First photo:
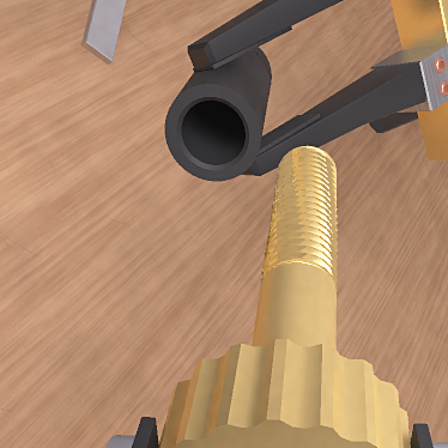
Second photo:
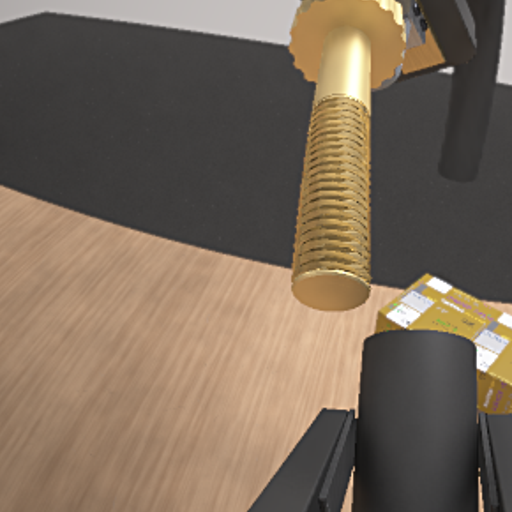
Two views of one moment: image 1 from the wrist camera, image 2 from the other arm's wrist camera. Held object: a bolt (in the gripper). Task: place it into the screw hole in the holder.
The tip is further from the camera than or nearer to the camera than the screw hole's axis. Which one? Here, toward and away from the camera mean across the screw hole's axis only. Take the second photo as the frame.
Nearer
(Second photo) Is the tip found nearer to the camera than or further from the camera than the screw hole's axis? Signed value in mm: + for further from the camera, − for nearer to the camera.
-18
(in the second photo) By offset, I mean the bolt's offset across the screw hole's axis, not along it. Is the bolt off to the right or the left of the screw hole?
It's off to the left.
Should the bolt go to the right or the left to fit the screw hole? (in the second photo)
It should go to the right.
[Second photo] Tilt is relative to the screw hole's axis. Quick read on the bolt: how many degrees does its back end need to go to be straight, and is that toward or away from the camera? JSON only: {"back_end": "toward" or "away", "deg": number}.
{"back_end": "toward", "deg": 6}
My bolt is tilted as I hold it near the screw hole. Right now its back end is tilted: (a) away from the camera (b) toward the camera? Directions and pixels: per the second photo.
a
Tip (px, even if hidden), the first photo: [307, 172]
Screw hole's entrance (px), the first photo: [213, 134]
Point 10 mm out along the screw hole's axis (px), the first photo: [208, 146]
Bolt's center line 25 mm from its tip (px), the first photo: [303, 221]
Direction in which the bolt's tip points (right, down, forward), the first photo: [0.03, -0.67, 0.74]
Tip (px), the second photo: [330, 294]
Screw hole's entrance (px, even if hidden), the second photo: [419, 348]
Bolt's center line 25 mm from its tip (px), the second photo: [334, 197]
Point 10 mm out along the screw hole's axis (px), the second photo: [420, 308]
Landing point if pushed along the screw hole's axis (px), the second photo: [328, 310]
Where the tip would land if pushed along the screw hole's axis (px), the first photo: [307, 168]
